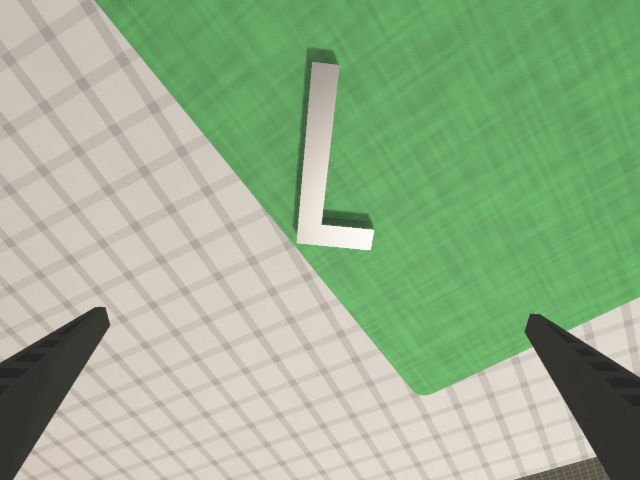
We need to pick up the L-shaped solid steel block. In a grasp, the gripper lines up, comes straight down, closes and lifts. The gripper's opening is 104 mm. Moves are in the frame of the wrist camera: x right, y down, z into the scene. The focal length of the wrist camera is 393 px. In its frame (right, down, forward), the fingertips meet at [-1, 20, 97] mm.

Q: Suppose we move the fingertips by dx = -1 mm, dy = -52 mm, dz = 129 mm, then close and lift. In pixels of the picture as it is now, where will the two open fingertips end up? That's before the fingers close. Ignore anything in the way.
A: [226, 181] and [406, 184]

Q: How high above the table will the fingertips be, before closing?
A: 17 mm

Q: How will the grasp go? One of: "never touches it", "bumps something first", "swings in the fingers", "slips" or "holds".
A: never touches it
